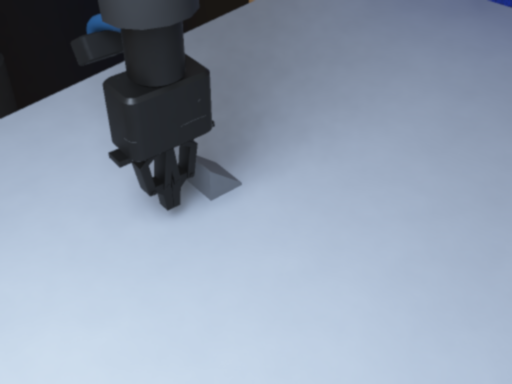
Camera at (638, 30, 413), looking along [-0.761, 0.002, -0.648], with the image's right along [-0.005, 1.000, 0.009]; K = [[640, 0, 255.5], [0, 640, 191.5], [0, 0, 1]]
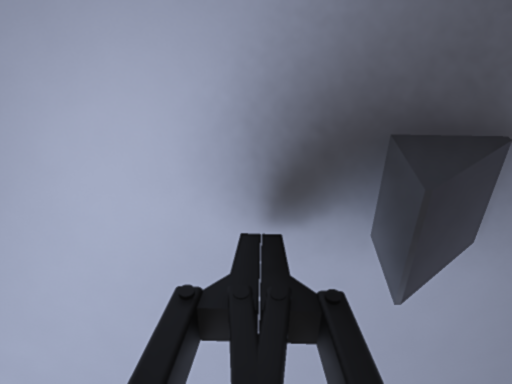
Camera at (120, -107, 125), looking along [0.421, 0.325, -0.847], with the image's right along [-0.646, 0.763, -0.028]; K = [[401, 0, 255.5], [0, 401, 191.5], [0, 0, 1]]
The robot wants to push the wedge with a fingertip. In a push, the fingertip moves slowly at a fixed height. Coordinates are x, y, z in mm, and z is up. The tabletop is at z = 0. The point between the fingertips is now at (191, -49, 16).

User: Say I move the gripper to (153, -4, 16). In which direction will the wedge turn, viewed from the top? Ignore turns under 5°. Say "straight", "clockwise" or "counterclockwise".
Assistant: counterclockwise

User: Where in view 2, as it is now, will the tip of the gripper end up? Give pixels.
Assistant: (429, 252)
